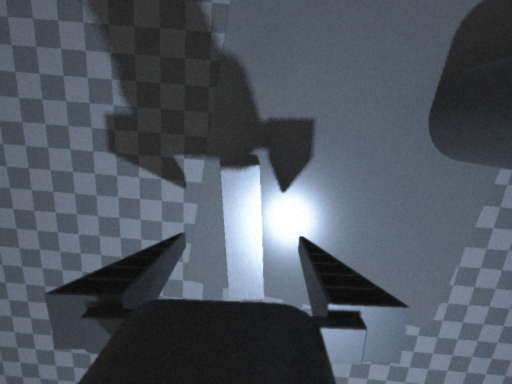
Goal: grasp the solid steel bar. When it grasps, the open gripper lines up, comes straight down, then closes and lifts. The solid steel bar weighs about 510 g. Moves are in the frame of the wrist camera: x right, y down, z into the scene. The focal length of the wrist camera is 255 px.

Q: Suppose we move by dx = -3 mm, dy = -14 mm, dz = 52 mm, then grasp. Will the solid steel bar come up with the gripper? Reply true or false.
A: true

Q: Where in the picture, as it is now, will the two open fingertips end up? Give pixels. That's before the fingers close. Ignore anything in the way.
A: (198, 213) and (285, 216)

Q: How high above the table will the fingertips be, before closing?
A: 9 mm

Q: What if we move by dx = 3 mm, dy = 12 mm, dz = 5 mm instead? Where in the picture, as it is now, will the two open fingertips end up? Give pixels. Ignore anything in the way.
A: (192, 254) and (301, 258)

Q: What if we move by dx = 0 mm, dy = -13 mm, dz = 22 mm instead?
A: (193, 218) and (293, 221)

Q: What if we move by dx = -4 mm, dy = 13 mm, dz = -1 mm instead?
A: (179, 258) and (292, 262)

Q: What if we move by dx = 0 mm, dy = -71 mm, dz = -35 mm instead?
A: (168, 122) and (309, 125)
